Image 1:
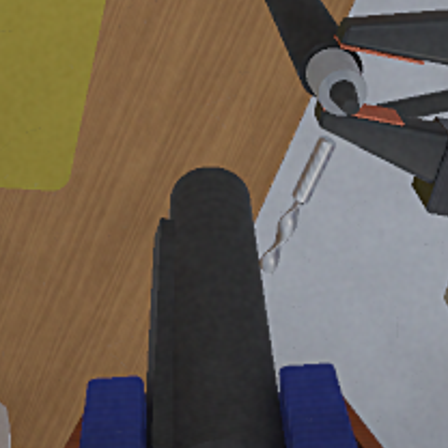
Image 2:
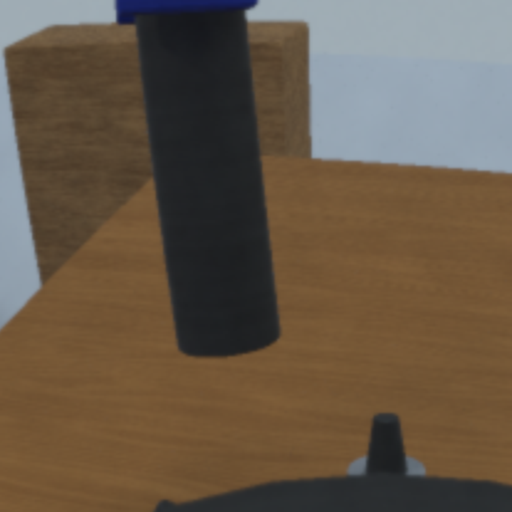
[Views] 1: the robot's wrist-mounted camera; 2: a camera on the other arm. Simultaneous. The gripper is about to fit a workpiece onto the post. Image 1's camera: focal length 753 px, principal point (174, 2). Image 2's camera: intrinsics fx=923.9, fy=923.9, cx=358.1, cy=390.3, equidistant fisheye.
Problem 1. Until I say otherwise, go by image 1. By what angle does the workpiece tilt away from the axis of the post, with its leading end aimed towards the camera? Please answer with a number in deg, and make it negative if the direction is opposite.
4
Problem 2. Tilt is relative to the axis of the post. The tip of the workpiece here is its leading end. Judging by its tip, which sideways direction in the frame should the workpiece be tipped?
Left
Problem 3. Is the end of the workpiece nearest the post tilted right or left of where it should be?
right
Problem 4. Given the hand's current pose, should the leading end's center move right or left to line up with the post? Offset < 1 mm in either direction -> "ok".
right
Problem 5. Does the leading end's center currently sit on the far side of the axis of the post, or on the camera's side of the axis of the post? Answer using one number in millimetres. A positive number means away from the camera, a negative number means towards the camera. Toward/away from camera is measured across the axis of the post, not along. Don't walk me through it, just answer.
8.5
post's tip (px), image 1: (351, 107)
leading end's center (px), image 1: (209, 199)
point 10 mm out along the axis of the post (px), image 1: (365, 133)
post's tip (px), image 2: (386, 417)
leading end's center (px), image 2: (229, 341)
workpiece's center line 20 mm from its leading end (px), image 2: (211, 199)
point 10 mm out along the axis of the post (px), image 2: (385, 335)
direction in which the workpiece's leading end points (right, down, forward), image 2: [0.09, 0.93, 0.35]
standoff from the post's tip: 2.8 mm
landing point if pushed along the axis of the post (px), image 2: (230, 360)
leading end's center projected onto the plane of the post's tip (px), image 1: (209, 191)
